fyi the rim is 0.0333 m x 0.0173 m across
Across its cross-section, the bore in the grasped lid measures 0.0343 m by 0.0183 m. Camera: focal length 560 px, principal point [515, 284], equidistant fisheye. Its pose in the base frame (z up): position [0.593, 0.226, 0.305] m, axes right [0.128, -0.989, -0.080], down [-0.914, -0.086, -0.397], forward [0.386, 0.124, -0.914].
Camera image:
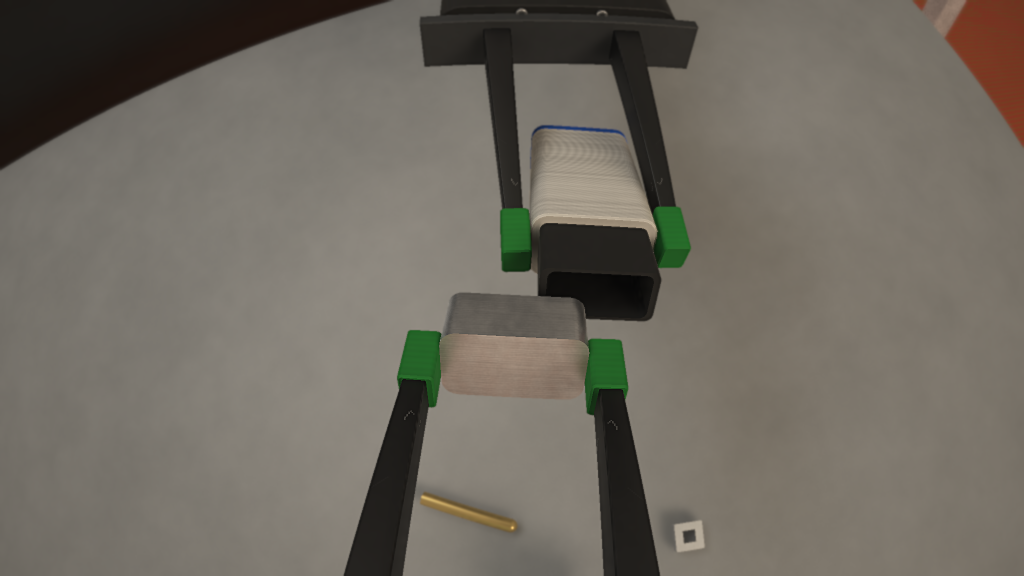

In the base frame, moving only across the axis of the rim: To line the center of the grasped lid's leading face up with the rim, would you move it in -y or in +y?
-y
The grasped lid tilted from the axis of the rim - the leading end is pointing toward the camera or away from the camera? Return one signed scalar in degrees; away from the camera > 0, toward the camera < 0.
3
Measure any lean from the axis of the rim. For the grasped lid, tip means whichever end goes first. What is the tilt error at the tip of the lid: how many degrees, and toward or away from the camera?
3° away from the camera
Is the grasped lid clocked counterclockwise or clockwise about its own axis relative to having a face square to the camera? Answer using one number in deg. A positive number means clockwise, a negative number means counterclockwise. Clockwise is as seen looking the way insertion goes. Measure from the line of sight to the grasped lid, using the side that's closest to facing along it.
0
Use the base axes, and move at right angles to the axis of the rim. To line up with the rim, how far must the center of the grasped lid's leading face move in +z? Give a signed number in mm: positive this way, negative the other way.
4
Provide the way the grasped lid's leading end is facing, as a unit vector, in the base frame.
[0.84, 0.12, -0.53]
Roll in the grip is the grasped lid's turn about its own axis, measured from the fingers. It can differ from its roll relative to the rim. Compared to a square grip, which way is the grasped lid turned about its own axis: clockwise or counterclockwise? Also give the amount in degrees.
0 degrees
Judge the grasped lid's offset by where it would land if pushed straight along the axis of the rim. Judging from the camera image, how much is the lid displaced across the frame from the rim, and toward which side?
23 mm toward the left
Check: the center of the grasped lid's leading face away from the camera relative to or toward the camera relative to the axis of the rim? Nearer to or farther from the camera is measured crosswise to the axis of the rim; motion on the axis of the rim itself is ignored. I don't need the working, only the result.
Away
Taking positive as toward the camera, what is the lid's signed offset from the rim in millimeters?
-5 mm
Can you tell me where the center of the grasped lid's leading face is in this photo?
[515, 325]
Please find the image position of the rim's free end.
[598, 295]
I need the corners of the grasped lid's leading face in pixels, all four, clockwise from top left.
[447, 290], [586, 297], [578, 356], [450, 350]
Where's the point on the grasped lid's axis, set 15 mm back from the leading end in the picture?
[513, 361]
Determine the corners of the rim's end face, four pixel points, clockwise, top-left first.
[540, 267], [663, 273], [651, 321], [536, 316]
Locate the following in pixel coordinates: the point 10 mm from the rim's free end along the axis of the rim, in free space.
[601, 319]
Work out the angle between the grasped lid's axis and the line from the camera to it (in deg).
38 degrees
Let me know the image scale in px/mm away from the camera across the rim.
2.8
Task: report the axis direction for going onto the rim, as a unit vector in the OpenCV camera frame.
[0.03, -0.61, 0.79]
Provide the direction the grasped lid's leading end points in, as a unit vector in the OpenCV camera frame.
[0.03, -0.56, 0.83]
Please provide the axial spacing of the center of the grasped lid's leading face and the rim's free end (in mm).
5 mm
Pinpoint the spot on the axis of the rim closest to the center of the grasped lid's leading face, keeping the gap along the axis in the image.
[600, 307]
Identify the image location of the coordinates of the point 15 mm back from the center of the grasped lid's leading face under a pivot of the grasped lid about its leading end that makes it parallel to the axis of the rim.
[513, 364]
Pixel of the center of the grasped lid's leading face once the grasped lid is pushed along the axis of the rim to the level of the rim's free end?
[516, 313]
